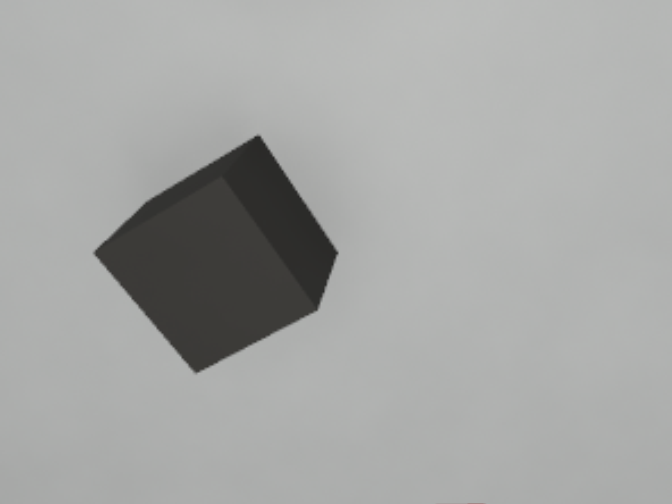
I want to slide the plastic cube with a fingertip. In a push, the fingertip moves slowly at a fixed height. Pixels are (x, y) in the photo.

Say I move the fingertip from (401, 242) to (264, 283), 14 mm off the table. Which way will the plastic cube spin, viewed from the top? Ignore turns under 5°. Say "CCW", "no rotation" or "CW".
CW

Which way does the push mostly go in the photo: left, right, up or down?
left
